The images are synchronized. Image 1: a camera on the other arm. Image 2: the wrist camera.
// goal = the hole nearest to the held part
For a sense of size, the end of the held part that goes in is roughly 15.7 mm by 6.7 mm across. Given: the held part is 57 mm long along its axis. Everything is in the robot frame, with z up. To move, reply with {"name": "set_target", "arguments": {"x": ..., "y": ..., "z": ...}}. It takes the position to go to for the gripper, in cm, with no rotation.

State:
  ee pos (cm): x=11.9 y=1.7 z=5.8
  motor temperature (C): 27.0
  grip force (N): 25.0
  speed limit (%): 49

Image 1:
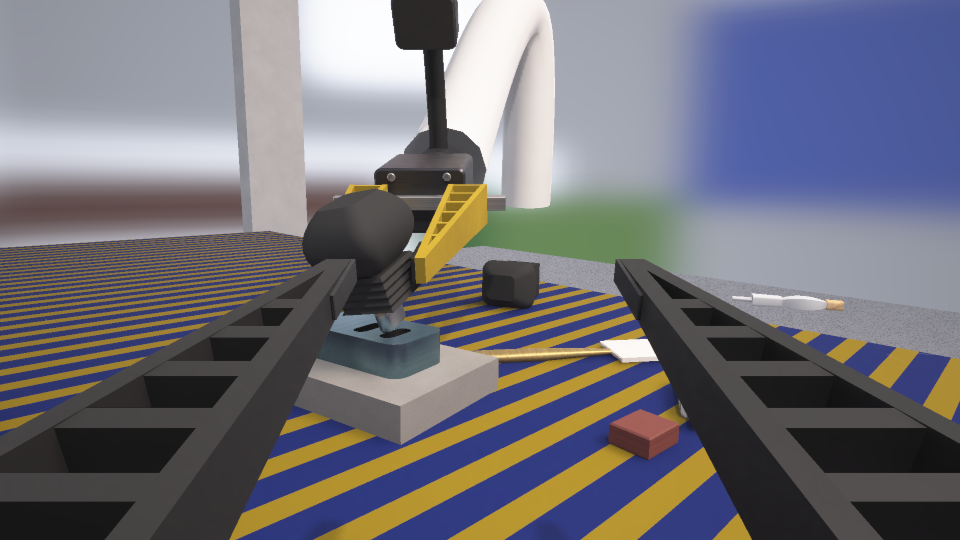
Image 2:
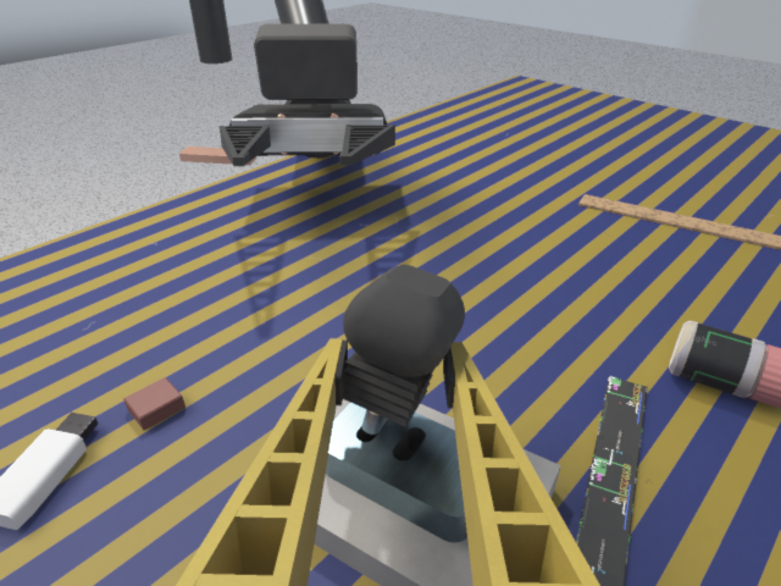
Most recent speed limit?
49%
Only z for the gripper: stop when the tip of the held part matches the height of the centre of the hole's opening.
{"name": "set_target", "arguments": {"x": 11.9, "y": 1.7, "z": 5.4}}
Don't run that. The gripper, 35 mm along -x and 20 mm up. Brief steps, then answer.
Now at x=11.9 y=1.7 z=5.8
Move by x=-3.5 y=0.0 z=2.0
x: 11.9 - 3.5 = 8.4
y: 1.7 + 0.0 = 1.7
z: 5.8 + 2.0 = 7.8
=> {"name": "set_target", "arguments": {"x": 8.4, "y": 1.7, "z": 7.8}}
